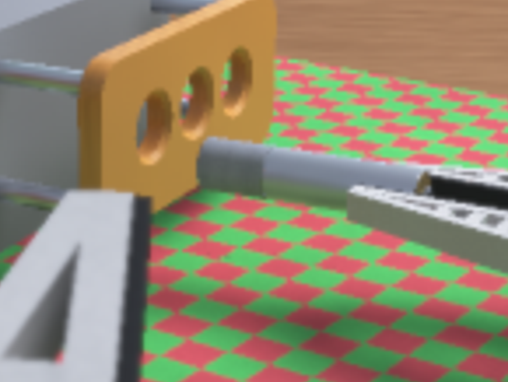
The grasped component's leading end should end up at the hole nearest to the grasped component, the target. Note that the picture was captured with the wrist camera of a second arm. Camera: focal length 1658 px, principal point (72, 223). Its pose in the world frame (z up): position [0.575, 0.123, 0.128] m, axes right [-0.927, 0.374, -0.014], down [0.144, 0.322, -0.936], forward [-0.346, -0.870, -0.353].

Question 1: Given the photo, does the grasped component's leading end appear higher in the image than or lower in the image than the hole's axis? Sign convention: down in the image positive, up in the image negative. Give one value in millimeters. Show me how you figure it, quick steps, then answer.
Leading end at (205, 162), hole at (154, 126)
Gap along the axis ≈ 13.9 mm
Pushed straight in, it lands at (143, 152)
Its miss has a component of 26.8 px down in the image
Scale that way ≈ 4.95 px/mm
Offset = 26.8 / 4.95 = 5.4 mm
Final answer: 5.4

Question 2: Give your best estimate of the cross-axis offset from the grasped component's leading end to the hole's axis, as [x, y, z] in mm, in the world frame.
[-3.6, -2.7, 4.1]

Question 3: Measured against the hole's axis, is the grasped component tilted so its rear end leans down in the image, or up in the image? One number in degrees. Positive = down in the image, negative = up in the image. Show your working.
Leading end at (205, 162)
30 mm back along its center line: (350, 185)
If it were straight, that would be at (347, 187)
The difference has a component of 2.5 px up in the image
At about 5.3 px/mm, that's 2.5 / 5.3 = 0.5 mm
Its rear end leans asin(0.5 / 30) = 1° that way, so its leading end points down in the image
Final answer: -1

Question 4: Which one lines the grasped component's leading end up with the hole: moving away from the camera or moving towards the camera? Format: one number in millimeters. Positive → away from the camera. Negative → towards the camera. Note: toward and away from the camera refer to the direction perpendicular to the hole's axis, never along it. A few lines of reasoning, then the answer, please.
Leading end at (205, 162), hole at (154, 126)
Gap along the axis ≈ 13.9 mm
Pushed straight in, it lands at (143, 152)
Its miss has a component of 6.2 px towards the camera
Scale that way ≈ 2.26 px/mm
Offset = 6.2 / 2.26 = 2.7 mm
Final answer: 2.7

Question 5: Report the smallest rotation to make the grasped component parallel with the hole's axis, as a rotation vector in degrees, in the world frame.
[0, 0, -3]
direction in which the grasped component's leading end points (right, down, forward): [-0.88, -0.16, 0.45]
